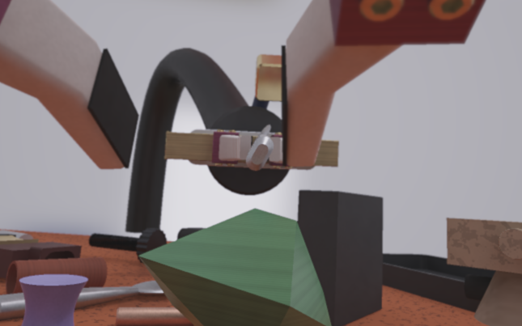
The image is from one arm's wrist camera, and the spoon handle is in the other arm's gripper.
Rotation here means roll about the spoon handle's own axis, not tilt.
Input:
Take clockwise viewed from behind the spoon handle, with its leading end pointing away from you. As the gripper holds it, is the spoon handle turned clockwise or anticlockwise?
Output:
anticlockwise
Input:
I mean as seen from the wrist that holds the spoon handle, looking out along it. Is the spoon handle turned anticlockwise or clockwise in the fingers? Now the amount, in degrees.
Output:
27 degrees anticlockwise
